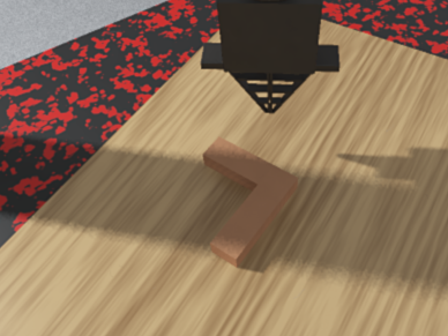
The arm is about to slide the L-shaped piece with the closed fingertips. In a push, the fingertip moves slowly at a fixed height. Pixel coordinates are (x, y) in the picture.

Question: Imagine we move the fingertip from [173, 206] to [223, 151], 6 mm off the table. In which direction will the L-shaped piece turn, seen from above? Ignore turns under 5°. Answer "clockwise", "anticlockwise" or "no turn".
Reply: clockwise
